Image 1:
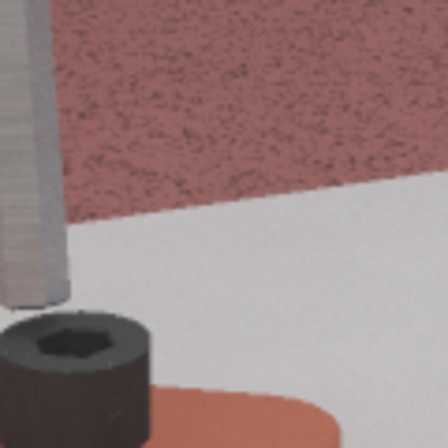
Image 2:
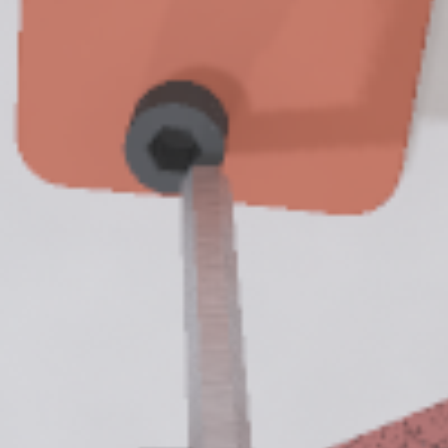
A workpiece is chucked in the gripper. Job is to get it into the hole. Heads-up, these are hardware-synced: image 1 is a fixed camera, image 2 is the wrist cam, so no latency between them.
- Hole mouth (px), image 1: (74, 340)
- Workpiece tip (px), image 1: (33, 303)
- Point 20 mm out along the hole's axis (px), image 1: (72, 170)
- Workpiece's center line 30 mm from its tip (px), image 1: (13, 38)
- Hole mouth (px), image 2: (174, 150)
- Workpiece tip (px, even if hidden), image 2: (205, 182)
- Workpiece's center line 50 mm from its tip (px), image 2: (216, 390)
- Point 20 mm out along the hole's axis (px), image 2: (162, 203)
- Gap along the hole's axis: 2.2 mm
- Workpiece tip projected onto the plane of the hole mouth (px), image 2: (206, 176)
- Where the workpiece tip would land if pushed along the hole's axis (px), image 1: (34, 321)
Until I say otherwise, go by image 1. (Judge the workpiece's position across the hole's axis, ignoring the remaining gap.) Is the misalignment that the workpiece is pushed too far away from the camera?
Yes
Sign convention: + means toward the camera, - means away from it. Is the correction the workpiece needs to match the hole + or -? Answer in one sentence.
The correction is +.
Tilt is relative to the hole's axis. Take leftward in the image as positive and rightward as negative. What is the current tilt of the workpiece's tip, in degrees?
-3°
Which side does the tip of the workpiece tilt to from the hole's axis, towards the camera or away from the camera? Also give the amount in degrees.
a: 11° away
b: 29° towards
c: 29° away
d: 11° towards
d
